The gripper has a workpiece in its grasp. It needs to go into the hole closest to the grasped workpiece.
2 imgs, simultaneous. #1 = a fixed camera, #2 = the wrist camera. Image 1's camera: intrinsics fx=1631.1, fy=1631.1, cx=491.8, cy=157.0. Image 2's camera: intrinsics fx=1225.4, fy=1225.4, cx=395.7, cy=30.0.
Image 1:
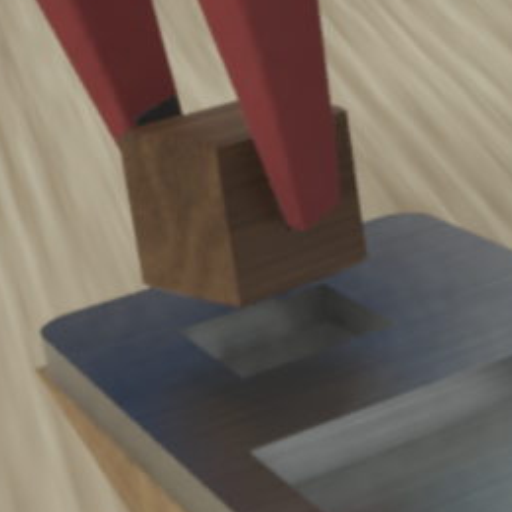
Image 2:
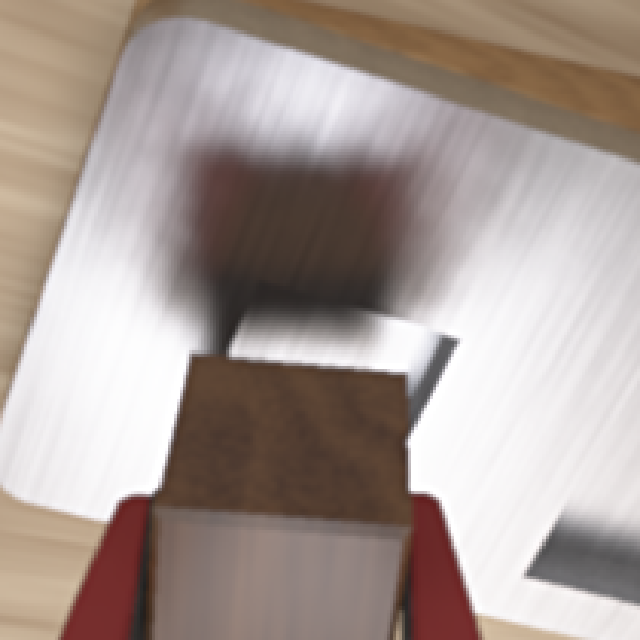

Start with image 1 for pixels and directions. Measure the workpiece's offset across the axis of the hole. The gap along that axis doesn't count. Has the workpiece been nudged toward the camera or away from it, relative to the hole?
Away from it
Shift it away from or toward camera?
Toward
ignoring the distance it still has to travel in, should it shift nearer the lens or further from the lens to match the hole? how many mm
nearer the lens, 2.5 mm
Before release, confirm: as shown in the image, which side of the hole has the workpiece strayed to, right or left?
Left
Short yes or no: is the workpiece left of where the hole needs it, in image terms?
Yes
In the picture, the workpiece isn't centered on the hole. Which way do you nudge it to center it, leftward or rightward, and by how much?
Rightward, 3.1 mm
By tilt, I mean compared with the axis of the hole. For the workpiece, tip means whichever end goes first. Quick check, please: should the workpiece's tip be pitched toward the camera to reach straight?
No
